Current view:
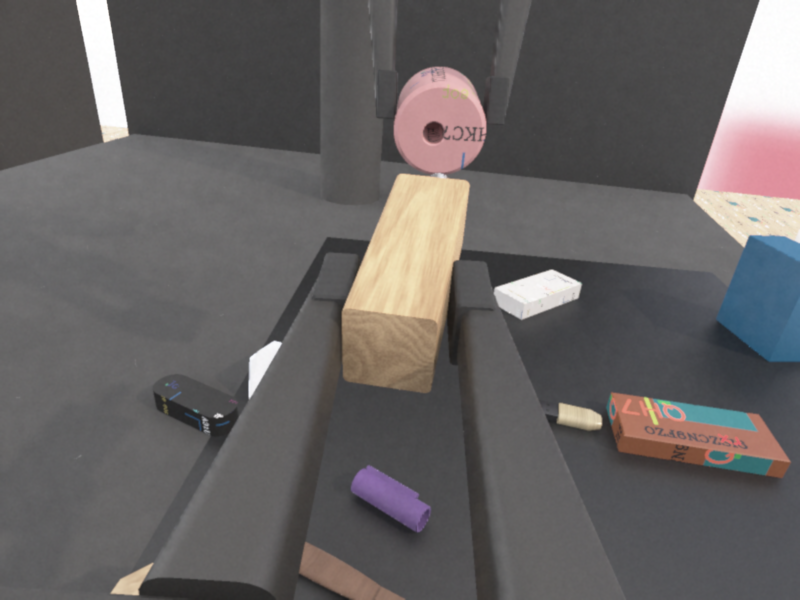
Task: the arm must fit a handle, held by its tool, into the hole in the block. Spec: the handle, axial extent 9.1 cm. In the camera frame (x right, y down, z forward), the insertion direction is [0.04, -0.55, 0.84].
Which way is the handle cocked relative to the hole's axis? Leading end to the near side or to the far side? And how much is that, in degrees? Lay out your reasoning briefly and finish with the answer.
Leading end at (438, 184)
50 mm back along its center line: (417, 253)
If it were straight, that would be at (443, 256)
The difference has a component of 4.3 px to the near side
At about 3.52 px/mm, that's 4.3 / 3.52 = 1.2 mm
Its back end leans asin(1.2 / 50) = 1° that way, so its leading end points to the far side
Answer: 1 degree to the far side
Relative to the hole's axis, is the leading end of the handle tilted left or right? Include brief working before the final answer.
Leading end at (438, 184)
50 mm back along its center line: (417, 253)
If it were straight, that would be at (443, 256)
The difference has a component of 25.1 px left
At about 3.99 px/mm, that's 25.1 / 3.99 = 6.3 mm
Its back end leans asin(6.3 / 50) = 7° that way, so its leading end points right
Answer: Right
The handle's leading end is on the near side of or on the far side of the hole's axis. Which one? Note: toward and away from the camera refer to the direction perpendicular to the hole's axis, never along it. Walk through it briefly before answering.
Leading end at (438, 184), hole at (433, 133)
Gap along the axis ≈ 47.7 mm
Pushed straight in, it lands at (435, 141)
Its miss has a component of 8.1 px to the far side
Scale that way ≈ 2.48 px/mm
Offset = 8.1 / 2.48 = 3.3 mm
Answer: Far side
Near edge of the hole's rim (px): (433, 122)
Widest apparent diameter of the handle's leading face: 23 px
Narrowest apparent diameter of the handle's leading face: 22 px
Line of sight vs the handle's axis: 21 degrees
